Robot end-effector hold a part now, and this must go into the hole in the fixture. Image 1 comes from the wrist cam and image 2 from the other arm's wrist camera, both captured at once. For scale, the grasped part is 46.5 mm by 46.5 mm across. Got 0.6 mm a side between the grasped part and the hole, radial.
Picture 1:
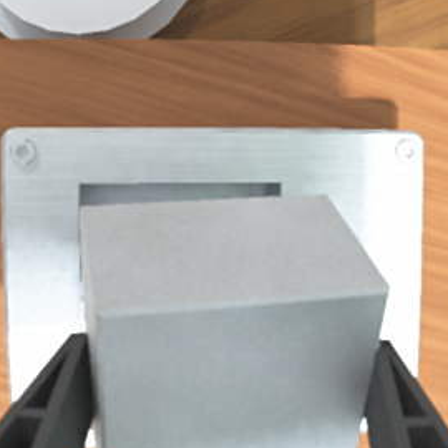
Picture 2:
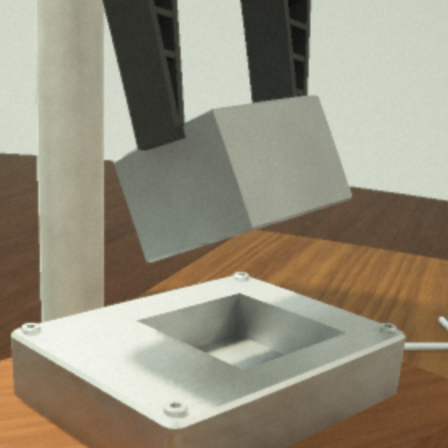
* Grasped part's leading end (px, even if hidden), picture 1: x=200, y=302
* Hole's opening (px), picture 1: x=181, y=284
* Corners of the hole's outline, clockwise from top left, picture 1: x=78, y=183, x=281, y=182, x=279, y=376, x=83, y=384
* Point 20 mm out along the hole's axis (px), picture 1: x=191, y=299
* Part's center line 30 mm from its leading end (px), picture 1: x=235, y=402
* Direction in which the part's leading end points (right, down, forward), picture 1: [-0.26, -0.47, 0.84]
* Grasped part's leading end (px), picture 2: x=250, y=230
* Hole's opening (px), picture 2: x=241, y=326
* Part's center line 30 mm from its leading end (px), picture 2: x=218, y=136
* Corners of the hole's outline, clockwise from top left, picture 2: x=135, y=320, x=239, y=292, x=346, y=332, x=243, y=370
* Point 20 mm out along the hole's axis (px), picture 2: x=245, y=265
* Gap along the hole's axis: 31.2 mm
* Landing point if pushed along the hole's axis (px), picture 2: x=244, y=328
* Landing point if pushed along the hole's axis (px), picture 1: x=182, y=277

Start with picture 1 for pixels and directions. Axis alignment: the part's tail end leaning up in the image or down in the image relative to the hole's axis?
Down

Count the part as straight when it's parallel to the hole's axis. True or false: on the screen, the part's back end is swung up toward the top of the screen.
False

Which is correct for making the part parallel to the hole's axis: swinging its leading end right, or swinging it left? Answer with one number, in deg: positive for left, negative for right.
-5

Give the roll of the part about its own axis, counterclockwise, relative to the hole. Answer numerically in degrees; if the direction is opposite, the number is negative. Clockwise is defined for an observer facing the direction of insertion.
1

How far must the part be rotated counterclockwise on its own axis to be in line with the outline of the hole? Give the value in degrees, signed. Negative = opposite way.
-1

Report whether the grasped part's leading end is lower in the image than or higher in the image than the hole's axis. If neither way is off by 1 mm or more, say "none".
Higher

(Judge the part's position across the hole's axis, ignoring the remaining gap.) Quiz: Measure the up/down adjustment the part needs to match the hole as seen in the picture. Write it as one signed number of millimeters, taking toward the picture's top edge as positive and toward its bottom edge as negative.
-1.5 mm
